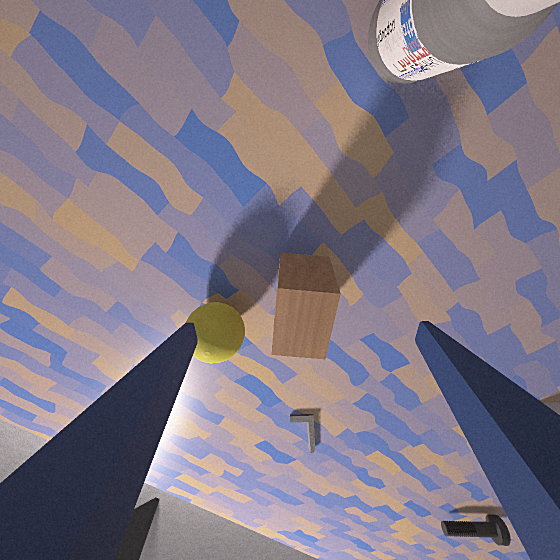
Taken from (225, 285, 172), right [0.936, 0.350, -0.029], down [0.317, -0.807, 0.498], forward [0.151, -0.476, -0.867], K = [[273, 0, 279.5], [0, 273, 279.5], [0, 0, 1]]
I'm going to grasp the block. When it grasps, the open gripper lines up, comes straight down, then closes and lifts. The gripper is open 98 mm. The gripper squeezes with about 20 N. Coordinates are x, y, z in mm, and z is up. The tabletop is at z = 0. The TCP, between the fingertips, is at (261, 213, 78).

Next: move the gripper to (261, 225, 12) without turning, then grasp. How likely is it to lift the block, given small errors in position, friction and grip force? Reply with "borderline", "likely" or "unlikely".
unlikely
